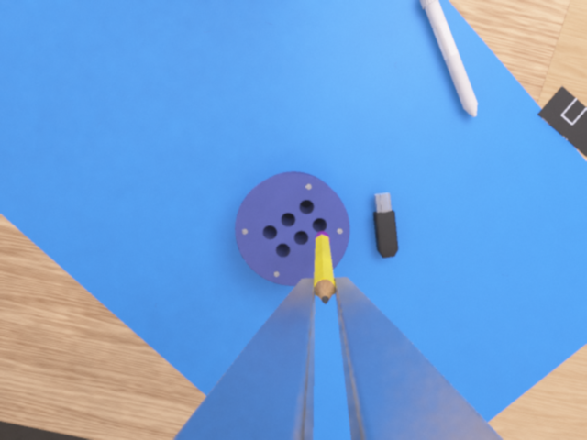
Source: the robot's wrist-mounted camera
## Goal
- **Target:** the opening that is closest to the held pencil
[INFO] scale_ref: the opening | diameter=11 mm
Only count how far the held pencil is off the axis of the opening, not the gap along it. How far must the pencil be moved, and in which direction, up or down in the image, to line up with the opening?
3 mm up
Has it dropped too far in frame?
Yes
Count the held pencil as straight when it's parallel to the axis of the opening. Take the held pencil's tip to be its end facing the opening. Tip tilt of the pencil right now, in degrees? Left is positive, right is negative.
-3°
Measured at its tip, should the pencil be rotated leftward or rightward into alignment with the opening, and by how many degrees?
Leftward, 3°
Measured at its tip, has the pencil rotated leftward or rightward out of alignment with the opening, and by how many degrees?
Rightward, 3°
